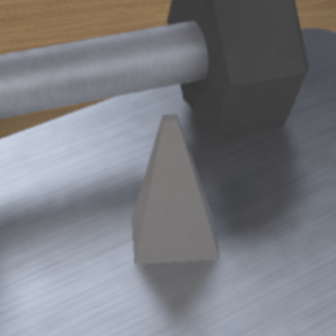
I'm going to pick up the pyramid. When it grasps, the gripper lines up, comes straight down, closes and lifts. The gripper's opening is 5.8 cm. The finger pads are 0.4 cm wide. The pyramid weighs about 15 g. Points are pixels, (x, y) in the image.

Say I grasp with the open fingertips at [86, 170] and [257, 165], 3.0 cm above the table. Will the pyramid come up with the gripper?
Yes
